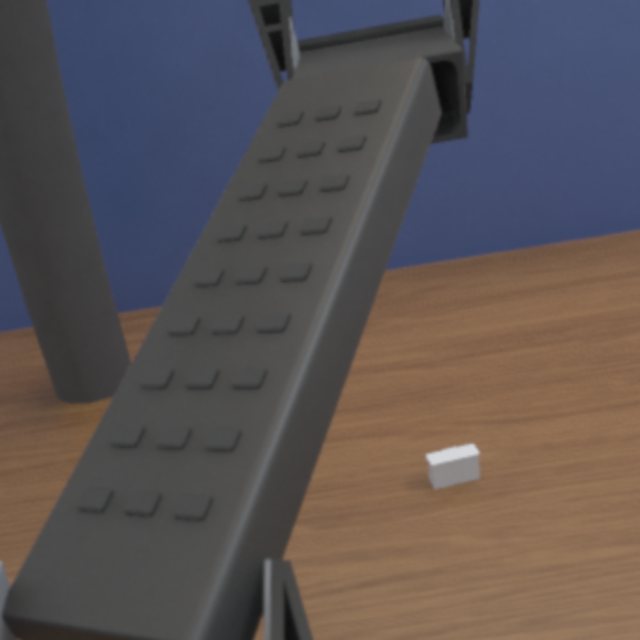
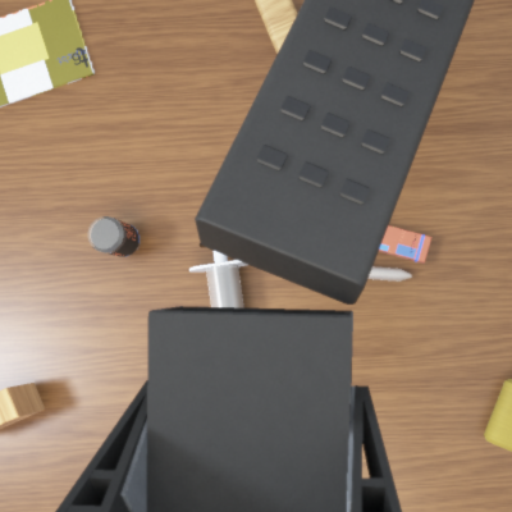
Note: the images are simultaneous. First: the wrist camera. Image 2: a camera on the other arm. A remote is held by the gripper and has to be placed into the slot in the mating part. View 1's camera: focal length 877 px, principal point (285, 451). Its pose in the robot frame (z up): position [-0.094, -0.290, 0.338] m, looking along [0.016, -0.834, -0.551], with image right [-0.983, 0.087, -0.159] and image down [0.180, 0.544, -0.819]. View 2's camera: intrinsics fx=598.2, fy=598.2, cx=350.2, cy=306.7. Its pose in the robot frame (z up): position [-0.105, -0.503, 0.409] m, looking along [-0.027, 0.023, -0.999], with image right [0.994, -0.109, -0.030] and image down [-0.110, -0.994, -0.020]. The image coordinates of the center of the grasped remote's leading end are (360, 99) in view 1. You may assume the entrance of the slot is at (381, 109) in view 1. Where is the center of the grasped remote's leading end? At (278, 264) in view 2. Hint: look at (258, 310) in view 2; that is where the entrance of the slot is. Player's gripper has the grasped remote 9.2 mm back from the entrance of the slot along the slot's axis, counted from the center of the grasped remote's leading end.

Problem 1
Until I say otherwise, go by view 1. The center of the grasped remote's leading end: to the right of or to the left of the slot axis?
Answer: left
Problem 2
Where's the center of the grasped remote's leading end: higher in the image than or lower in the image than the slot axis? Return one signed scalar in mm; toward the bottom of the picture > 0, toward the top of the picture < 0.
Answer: -3.4
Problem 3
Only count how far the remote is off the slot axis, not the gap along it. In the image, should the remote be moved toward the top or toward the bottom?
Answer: Bottom
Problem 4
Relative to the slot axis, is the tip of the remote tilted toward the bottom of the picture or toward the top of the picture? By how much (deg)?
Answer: up, 24°
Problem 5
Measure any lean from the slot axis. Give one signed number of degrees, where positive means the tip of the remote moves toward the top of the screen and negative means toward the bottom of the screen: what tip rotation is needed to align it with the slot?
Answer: -24
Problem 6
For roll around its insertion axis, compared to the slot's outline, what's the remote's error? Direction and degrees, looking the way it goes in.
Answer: Counterclockwise 6°
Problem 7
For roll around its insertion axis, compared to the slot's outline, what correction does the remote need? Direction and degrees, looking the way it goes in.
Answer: Clockwise 6°
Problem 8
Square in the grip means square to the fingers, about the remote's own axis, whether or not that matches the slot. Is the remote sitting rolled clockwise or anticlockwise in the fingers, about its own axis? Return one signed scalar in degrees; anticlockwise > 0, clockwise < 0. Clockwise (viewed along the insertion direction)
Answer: +21
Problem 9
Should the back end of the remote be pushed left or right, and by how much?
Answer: Right, 15°
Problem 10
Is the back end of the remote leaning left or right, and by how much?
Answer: Left, 15°
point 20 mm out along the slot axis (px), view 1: (384, 126)
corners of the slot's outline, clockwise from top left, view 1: (299, 85), (456, 57), (461, 132), (310, 157)
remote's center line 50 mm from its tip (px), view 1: (291, 251)
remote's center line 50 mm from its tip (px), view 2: (364, 69)
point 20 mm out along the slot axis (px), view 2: (260, 211)
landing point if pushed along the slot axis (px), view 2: (277, 312)
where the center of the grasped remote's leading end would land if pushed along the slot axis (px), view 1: (359, 92)
